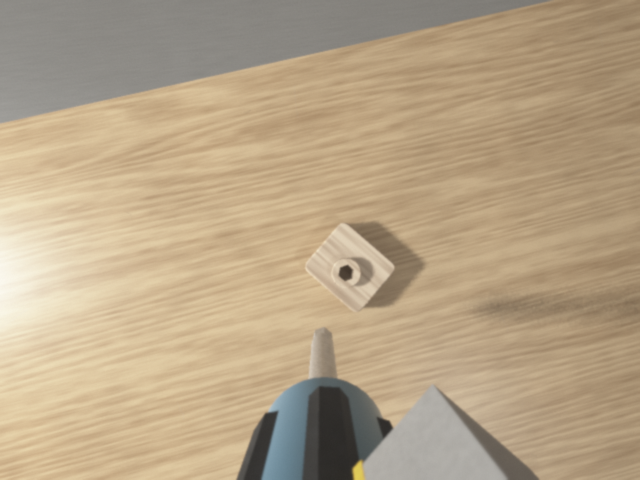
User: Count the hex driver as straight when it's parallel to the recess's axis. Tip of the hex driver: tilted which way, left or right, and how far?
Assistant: 2° to the right
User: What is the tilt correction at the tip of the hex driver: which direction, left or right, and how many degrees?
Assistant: Left, 2°
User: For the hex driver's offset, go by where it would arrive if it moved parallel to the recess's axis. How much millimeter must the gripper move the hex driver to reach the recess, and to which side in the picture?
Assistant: 13 mm to the right
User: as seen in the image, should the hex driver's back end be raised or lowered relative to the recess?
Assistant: it should be raised.
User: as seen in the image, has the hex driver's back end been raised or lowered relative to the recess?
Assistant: it's been lowered.
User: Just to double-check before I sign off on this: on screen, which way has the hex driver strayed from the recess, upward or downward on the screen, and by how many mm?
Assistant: Downward, 23 mm
